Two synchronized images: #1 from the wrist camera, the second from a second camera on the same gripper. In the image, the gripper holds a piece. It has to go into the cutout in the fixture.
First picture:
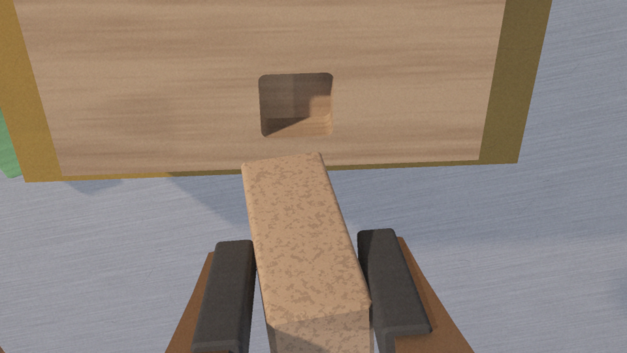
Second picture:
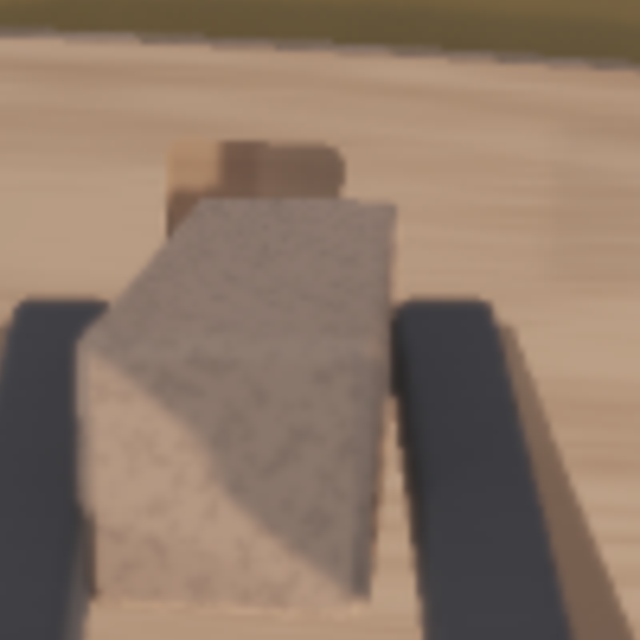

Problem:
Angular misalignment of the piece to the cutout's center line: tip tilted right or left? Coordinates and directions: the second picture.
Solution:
Right
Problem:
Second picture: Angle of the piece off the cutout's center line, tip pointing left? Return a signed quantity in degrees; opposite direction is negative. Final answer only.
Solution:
-7
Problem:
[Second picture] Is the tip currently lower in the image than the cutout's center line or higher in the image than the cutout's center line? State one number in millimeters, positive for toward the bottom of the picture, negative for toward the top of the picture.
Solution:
0.4
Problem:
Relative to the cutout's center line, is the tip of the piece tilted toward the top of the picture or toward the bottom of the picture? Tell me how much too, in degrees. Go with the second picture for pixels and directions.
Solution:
Up, 2 degrees
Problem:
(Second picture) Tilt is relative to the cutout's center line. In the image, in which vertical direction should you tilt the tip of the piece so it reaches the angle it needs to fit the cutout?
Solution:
Down
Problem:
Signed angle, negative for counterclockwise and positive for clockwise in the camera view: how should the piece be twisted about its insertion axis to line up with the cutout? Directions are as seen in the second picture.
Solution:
3°
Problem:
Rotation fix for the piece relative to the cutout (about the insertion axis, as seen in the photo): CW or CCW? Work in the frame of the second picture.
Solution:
CW
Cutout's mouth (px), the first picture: [296, 106]
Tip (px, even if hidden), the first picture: [283, 187]
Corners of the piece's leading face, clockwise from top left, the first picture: [245, 163], [316, 153], [319, 209], [253, 220]
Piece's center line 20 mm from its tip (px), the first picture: [298, 246]
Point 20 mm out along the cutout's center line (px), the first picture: [300, 151]
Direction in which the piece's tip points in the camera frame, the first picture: [-0.18, -0.56, 0.81]
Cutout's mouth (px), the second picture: [252, 230]
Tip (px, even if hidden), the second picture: [299, 295]
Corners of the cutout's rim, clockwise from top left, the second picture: [166, 137], [346, 146], [335, 322], [159, 313]
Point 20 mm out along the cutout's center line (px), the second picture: [251, 263]
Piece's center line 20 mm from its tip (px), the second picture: [273, 360]
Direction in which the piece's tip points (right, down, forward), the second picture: [0.12, -0.22, 0.97]
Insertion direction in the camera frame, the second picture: [0.00, -0.18, 0.98]
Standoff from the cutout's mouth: 33.4 mm
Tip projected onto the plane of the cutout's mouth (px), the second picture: [290, 234]
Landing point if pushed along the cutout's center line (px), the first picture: [280, 106]
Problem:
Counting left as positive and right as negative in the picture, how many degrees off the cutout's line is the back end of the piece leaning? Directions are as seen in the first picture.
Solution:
-7°
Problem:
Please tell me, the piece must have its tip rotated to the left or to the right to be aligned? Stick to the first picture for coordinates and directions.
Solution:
To the right.
